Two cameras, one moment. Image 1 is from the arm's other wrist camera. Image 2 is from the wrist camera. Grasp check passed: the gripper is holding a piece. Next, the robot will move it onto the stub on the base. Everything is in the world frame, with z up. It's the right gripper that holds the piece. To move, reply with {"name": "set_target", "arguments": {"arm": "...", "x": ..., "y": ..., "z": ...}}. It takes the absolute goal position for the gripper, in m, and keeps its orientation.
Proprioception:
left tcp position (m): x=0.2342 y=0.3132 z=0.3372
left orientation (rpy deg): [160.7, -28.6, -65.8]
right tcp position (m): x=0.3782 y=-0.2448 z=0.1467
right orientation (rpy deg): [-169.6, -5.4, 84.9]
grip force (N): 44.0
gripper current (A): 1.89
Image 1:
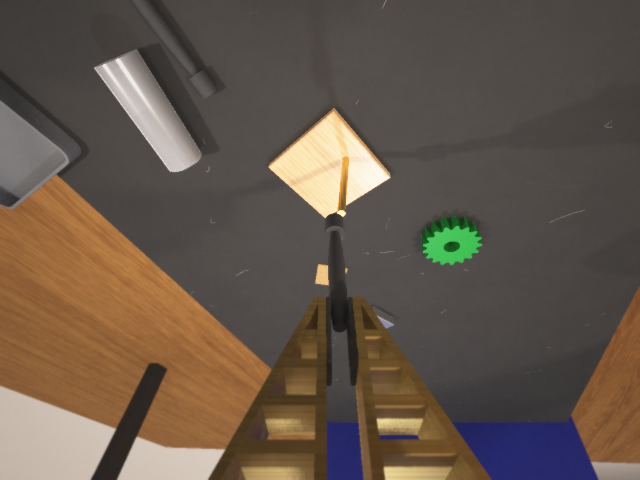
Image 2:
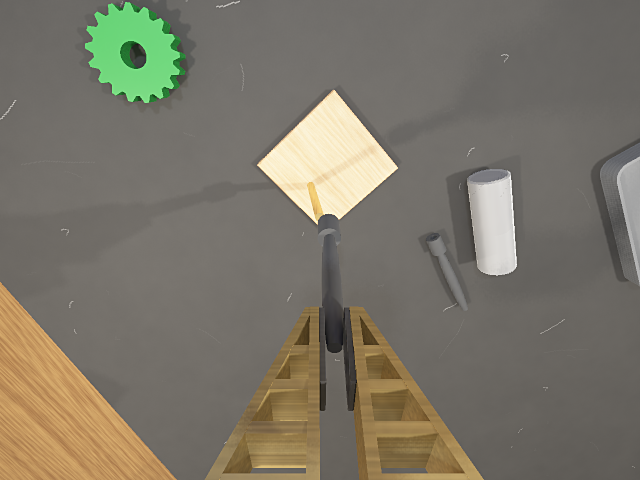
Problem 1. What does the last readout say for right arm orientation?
[-169.6, -5.4, 84.9]
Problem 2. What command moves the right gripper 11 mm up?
{"name": "set_target", "arguments": {"arm": "right", "x": 0.3782, "y": -0.2448, "z": 0.1577}}
